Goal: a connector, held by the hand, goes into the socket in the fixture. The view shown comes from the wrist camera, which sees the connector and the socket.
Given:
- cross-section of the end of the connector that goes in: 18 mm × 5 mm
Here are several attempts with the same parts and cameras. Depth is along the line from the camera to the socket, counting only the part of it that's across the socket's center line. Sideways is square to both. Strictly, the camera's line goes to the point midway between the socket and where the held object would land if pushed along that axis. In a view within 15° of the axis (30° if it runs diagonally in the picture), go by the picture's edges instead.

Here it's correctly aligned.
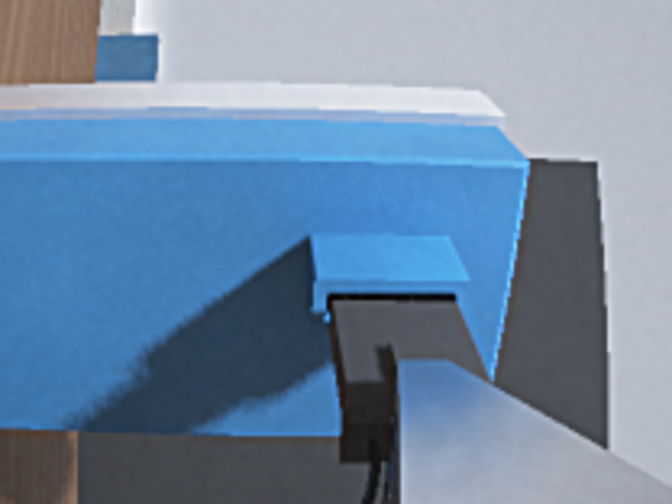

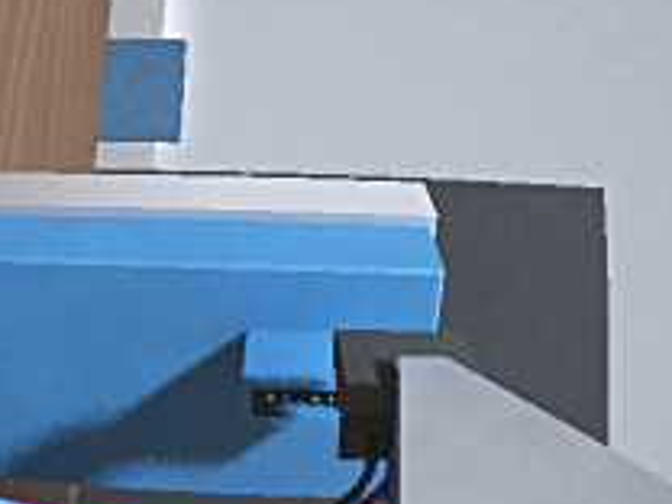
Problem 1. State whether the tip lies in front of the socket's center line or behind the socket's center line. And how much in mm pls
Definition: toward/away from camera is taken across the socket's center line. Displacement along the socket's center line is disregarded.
15.9 mm in front
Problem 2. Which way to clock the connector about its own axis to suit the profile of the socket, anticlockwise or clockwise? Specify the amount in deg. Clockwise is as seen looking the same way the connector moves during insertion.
0 degrees
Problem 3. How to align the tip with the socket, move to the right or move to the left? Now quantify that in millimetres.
14.1 mm left
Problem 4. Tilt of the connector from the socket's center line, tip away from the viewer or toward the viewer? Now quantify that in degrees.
11 degrees away
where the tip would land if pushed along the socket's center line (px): [388, 310]

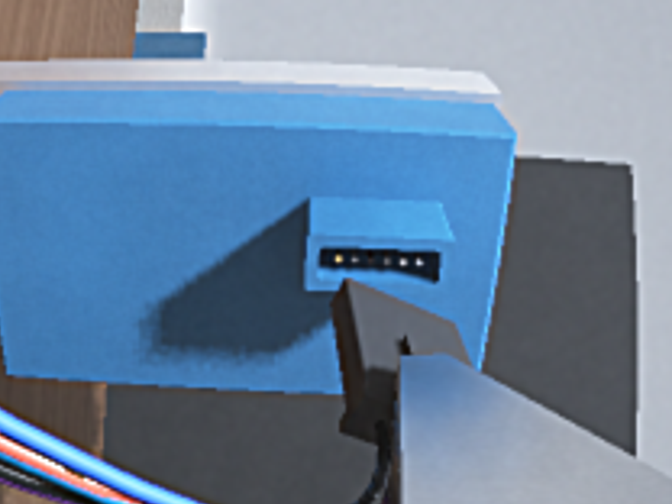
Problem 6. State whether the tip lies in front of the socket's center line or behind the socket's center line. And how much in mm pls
1.7 mm behind
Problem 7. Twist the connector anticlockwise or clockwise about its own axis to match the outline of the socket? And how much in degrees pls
24 degrees anticlockwise
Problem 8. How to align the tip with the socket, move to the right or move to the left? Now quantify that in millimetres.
0.8 mm left
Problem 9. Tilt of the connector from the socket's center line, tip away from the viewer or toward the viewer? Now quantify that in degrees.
1 degree toward
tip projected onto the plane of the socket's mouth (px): [386, 274]

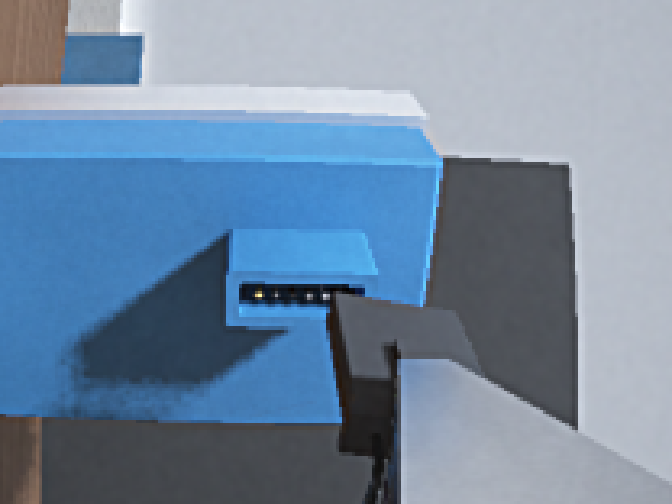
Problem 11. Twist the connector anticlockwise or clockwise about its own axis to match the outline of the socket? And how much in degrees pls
9 degrees anticlockwise
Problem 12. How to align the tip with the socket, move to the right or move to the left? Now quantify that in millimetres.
12.1 mm left
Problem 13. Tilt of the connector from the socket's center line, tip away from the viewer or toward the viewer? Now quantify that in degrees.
0 degrees
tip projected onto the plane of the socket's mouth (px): [381, 286]

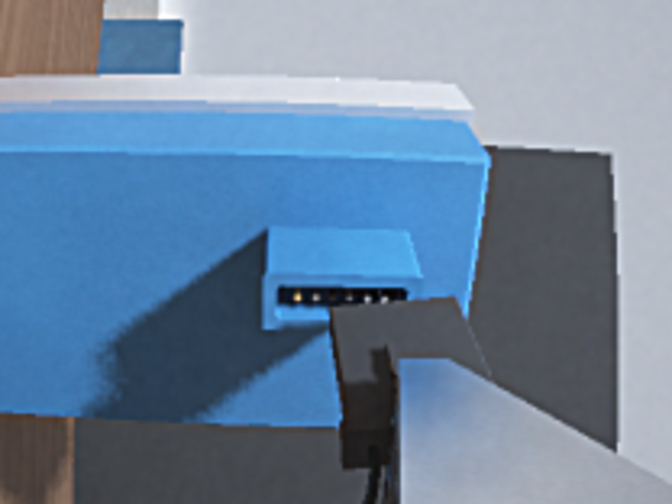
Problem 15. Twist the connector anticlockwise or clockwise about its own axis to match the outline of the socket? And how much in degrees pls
6 degrees clockwise
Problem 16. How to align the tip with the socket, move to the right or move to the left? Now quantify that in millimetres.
6.8 mm left
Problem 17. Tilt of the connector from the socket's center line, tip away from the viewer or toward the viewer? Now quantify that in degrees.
1 degree away
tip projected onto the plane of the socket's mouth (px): [390, 304]

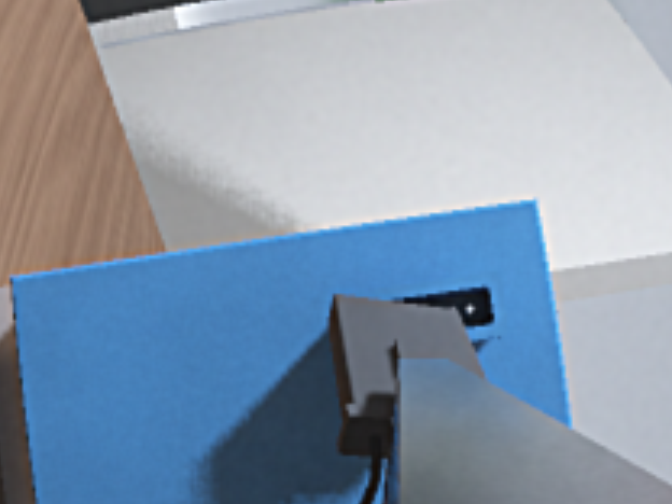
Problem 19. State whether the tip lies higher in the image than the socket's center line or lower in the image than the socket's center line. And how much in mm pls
0.5 mm lower
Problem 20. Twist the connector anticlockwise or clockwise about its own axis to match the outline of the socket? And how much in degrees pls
18 degrees anticlockwise
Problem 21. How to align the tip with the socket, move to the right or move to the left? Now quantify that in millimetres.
5.3 mm right
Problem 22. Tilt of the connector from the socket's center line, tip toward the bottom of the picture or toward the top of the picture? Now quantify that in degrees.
34 degrees up
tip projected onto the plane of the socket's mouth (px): [392, 317]

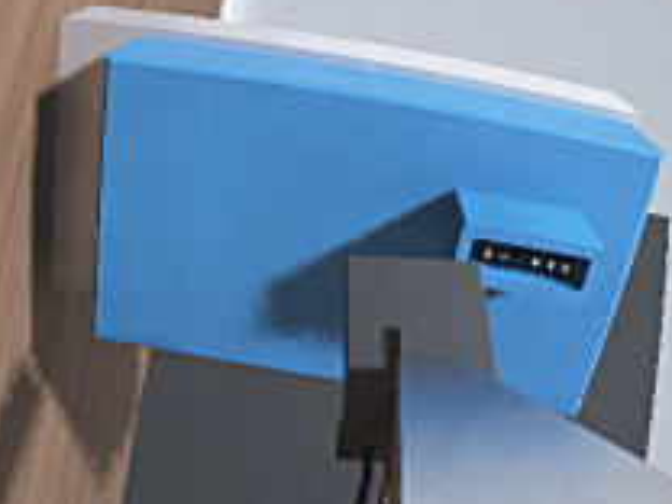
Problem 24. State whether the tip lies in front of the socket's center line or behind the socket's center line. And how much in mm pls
9.1 mm in front
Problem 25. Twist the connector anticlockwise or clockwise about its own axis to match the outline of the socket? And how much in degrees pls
6 degrees clockwise
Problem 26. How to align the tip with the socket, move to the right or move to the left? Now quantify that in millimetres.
16.3 mm right
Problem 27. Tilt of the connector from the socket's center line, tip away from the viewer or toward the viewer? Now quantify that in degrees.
19 degrees toward
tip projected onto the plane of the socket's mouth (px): [407, 241]

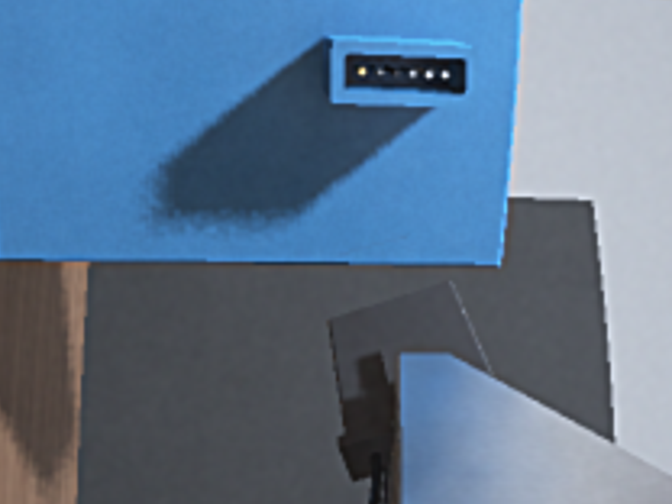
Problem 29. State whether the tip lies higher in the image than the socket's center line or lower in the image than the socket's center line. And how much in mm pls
31.3 mm lower
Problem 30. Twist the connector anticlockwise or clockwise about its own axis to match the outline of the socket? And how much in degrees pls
21 degrees clockwise
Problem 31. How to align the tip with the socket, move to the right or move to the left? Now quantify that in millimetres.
3.2 mm right
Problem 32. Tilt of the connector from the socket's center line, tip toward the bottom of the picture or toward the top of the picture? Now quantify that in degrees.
7 degrees up
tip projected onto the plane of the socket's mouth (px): [376, 274]
